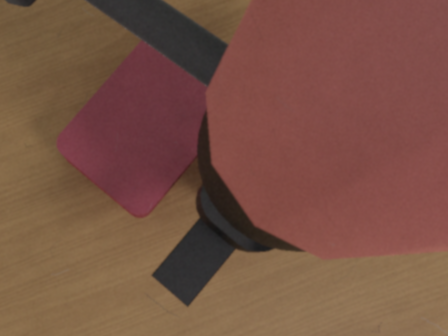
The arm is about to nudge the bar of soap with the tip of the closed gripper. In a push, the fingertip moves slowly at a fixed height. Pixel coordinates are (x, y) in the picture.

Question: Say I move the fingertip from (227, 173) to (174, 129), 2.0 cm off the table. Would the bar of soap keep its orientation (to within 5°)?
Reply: Yes.
